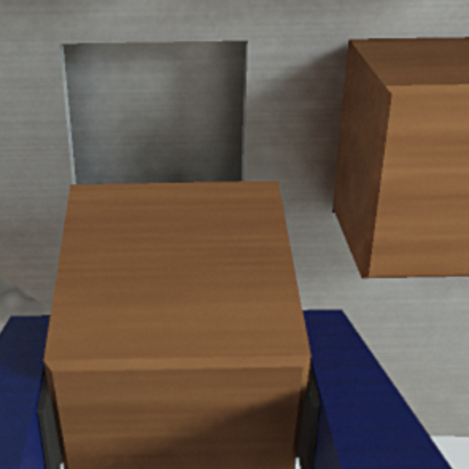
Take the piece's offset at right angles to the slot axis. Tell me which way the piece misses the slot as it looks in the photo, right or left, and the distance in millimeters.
Right, 3.1 millimeters
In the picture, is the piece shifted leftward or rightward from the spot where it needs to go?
It's shifted rightward.
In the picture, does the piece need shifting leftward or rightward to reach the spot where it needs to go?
It needs shifting leftward.
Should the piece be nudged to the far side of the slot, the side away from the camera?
No
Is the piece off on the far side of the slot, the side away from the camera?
Yes
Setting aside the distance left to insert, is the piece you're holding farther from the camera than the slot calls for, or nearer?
Farther
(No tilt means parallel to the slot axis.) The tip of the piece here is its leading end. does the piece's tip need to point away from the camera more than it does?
yes
